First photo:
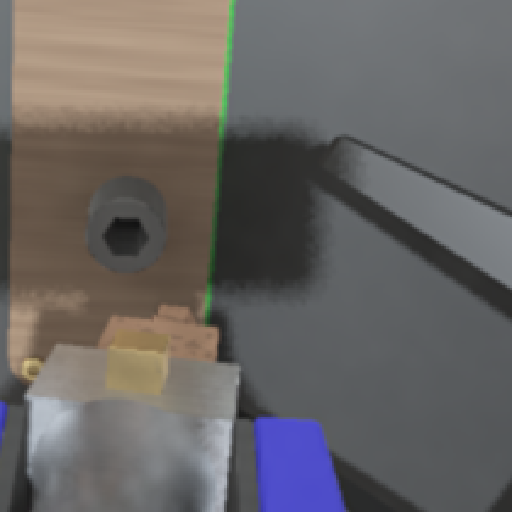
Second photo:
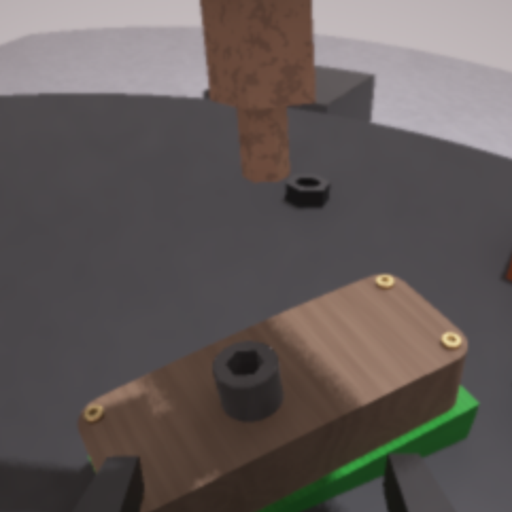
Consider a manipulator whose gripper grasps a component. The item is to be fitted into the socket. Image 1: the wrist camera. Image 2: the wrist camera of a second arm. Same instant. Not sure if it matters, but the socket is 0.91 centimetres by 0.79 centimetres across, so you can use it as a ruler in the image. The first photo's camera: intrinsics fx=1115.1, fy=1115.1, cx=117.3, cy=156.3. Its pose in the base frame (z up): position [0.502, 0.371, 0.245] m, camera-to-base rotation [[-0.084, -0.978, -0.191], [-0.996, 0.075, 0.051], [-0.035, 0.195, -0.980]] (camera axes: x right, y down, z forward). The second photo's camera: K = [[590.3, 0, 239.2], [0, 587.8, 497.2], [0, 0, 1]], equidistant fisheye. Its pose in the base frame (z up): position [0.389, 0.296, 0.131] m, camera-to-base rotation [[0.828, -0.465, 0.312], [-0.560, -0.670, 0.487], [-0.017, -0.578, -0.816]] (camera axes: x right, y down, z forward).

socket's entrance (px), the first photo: (125, 237)
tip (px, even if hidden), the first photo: (173, 327)
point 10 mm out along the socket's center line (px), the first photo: (123, 259)
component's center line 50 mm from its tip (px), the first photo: (118, 492)
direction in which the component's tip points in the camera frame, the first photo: [0.16, -0.19, 0.97]
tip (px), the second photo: (266, 176)
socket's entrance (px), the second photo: (244, 362)
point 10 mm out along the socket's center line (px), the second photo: (238, 331)
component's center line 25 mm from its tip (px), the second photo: (256, 34)
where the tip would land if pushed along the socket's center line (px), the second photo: (292, 370)
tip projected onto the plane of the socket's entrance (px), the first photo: (172, 202)
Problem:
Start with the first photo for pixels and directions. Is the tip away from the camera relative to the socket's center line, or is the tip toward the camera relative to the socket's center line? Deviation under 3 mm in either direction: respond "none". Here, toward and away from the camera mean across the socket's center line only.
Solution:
toward
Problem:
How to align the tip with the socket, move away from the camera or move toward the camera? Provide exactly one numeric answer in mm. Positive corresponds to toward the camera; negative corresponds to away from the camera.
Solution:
-7.6
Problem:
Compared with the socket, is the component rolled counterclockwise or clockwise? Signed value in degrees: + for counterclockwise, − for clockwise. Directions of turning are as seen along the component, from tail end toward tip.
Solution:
0
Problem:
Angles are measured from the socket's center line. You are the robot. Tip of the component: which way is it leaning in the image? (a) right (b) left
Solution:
a
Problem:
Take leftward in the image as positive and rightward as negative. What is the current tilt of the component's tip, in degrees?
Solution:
-7°
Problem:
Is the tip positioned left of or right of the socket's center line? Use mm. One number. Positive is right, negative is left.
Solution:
8.5
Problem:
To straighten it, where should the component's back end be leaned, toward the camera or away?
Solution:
It should be leaned away from the camera.
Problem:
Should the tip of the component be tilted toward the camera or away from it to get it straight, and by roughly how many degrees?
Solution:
Toward the camera, 8°
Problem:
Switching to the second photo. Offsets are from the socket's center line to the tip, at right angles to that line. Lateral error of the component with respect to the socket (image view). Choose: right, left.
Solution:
Right
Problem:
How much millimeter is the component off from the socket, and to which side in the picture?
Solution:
10.3 mm to the right
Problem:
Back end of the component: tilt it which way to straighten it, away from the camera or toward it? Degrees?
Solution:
Toward the camera, 10°
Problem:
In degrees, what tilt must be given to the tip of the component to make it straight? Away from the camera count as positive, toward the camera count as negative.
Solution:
+10°
